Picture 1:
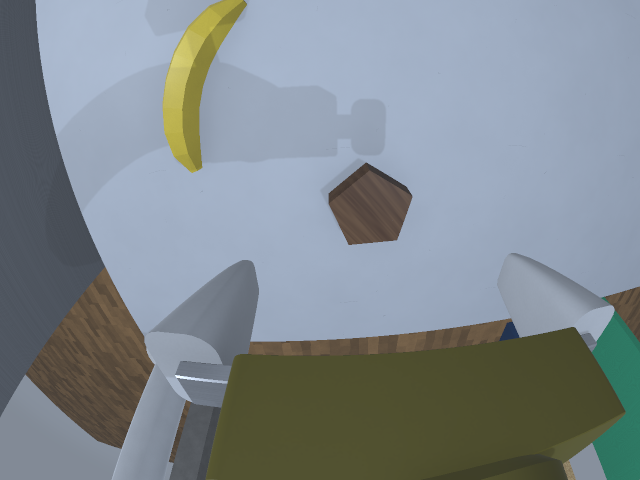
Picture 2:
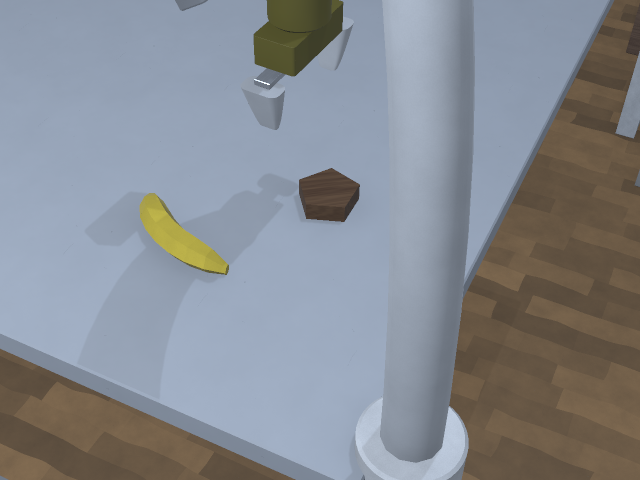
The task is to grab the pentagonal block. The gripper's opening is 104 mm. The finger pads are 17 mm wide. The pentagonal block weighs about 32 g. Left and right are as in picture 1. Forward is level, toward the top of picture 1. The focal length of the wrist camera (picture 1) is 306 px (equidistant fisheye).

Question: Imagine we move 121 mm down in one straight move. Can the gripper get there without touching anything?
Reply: Yes

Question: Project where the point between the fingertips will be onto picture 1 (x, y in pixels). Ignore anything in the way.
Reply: (358, 174)

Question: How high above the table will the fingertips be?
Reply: 11 mm

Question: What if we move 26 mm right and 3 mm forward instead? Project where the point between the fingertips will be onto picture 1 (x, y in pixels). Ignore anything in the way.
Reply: (449, 268)
